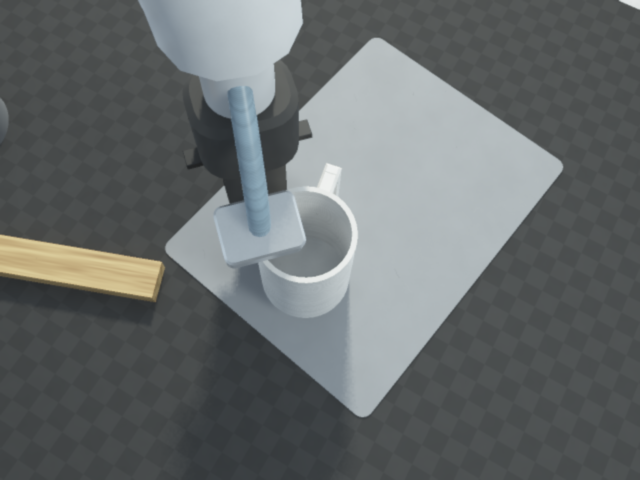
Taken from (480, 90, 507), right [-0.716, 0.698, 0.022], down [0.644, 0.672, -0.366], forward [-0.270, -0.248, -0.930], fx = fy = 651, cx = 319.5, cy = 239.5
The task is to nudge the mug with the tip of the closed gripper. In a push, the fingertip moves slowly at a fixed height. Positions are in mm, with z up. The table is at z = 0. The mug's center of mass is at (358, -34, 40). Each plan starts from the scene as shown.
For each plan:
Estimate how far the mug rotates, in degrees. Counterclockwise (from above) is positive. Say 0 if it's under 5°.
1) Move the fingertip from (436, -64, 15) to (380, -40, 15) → 0
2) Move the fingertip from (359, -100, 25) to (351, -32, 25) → -27
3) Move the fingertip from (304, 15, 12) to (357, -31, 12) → 0
